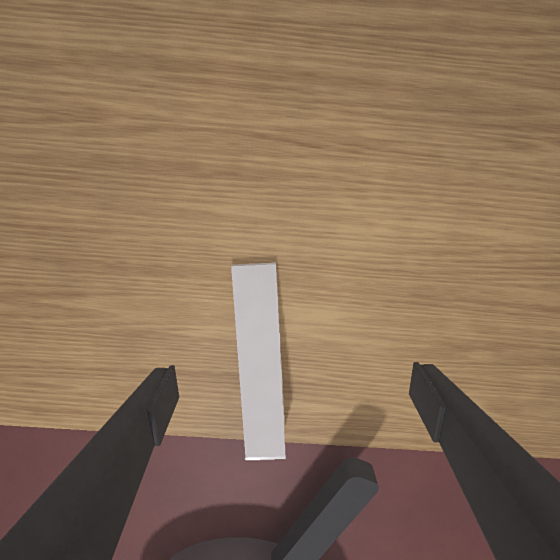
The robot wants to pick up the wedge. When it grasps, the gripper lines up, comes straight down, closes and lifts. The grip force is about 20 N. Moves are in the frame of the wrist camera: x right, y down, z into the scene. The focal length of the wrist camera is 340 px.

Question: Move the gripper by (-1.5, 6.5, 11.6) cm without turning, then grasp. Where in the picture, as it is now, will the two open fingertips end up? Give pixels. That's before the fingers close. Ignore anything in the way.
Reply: (209, 429) and (316, 428)

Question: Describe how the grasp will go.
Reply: It's held firmly, and lifts cleanly.

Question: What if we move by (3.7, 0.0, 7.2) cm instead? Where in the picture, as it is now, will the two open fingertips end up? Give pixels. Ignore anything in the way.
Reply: (294, 338) and (429, 336)

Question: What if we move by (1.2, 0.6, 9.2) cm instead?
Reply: (247, 343) and (368, 341)
